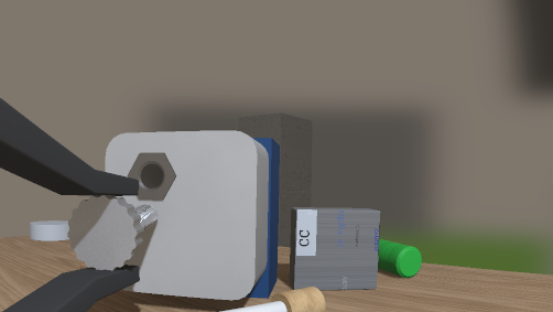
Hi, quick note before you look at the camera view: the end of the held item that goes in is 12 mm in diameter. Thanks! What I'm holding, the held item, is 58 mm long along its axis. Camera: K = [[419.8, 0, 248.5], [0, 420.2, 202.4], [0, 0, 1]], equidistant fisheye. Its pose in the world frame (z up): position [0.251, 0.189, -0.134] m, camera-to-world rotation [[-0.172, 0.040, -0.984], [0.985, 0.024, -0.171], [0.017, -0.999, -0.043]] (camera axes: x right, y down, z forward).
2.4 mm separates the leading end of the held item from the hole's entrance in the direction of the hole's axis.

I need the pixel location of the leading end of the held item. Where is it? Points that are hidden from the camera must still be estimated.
[147, 215]
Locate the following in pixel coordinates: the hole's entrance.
[150, 175]
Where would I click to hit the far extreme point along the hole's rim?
[139, 176]
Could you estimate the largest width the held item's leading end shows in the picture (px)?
23 px
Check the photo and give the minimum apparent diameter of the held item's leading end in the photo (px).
21 px
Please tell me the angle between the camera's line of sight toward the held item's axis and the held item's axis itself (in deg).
19°
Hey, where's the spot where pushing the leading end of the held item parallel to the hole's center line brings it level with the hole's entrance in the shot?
[148, 215]
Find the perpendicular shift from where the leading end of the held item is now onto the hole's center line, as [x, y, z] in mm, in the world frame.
[0.0, 0.9, 20.0]
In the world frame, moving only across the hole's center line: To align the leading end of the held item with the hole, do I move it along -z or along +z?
+z
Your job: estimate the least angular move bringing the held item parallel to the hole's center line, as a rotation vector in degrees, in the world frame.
[0, -3, -6]
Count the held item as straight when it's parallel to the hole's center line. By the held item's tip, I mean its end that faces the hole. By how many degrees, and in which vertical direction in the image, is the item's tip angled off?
3° up
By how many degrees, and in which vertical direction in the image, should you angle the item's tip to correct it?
3° down
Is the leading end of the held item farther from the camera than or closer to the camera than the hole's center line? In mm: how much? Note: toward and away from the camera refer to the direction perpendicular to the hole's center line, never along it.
farther, 2.4 mm
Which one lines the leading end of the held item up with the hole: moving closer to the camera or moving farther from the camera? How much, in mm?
closer, 2.4 mm
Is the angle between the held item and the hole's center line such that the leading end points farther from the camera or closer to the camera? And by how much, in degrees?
farther, 6°
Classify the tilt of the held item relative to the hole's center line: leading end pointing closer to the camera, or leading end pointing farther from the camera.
farther
